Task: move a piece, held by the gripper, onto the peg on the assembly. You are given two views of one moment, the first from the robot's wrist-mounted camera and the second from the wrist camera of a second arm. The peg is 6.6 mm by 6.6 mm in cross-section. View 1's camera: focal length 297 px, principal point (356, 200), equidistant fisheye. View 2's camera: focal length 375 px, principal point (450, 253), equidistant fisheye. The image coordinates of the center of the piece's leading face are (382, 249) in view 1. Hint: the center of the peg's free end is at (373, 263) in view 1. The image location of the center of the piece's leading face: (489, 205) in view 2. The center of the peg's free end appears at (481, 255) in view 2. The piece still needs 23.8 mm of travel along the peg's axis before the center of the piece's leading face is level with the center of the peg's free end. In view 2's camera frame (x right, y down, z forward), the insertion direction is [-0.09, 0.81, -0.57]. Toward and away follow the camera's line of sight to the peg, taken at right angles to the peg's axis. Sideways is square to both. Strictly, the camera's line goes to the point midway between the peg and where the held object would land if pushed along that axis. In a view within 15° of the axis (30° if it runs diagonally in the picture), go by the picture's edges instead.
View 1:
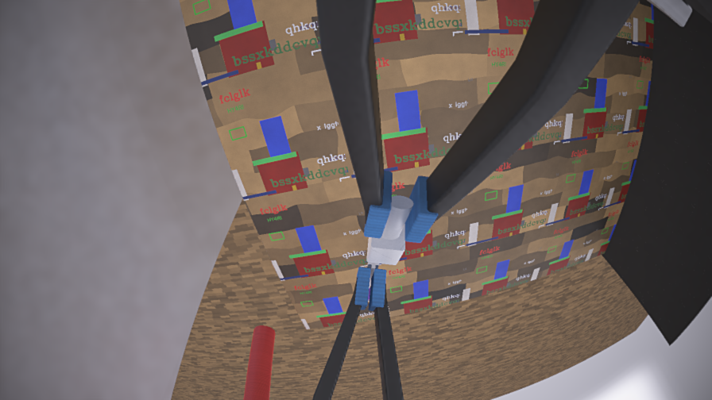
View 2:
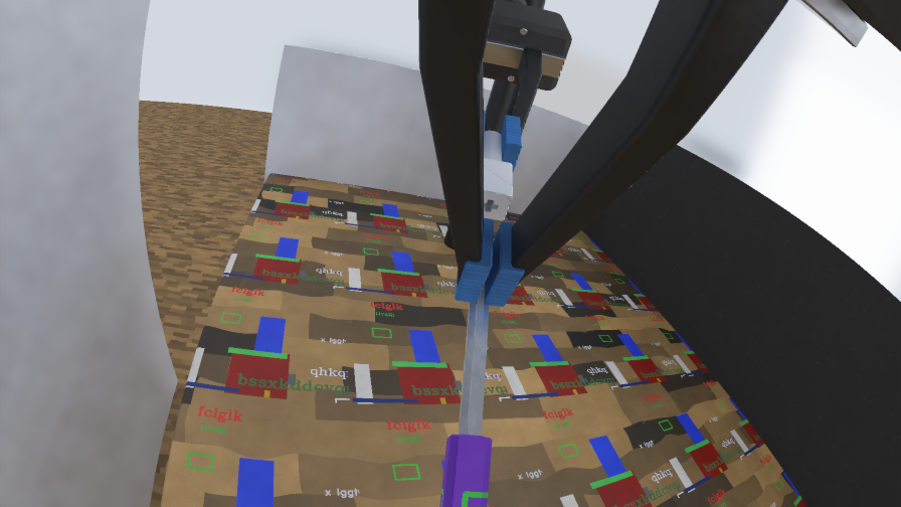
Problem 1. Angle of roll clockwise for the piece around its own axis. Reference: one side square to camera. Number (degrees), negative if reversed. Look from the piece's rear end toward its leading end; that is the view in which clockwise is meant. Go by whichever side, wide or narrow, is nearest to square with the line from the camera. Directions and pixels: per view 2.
-10
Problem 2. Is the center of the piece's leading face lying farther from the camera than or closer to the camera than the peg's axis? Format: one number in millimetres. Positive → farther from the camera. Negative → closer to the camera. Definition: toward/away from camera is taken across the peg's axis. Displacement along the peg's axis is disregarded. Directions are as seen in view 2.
-0.8
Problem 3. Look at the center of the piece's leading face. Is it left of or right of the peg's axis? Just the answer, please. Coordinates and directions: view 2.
Right
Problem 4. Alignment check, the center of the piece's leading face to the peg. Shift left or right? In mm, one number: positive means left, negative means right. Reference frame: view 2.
1.9
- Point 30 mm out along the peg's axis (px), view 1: (381, 242)
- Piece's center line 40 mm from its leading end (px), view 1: (397, 211)
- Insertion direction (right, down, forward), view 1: [-0.07, 0.54, 0.84]
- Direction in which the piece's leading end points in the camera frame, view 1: [-0.08, 0.54, 0.84]
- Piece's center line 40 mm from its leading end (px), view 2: (491, 144)
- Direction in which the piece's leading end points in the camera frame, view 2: [-0.10, 0.81, -0.57]
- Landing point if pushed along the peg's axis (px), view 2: (487, 253)
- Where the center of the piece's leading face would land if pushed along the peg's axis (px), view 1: (376, 265)
